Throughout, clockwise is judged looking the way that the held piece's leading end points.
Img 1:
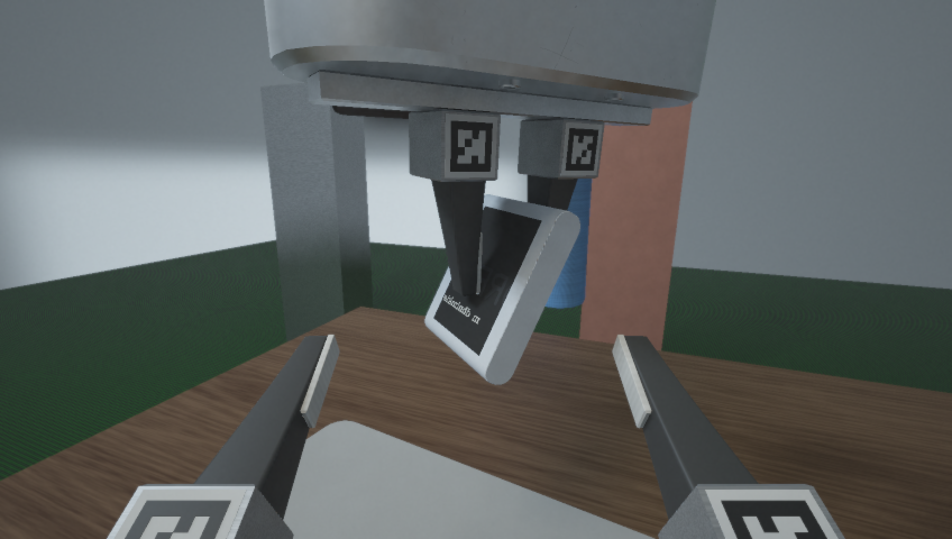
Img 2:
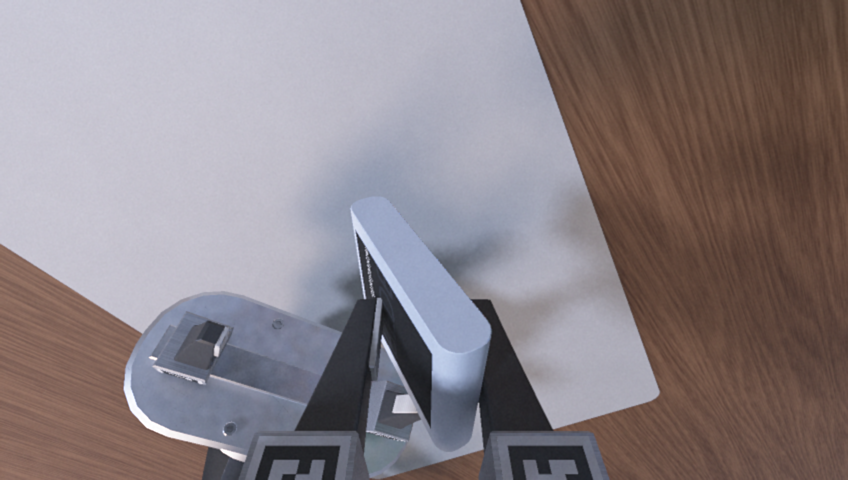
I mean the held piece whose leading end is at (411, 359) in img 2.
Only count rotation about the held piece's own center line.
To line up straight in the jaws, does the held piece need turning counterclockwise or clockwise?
Clockwise
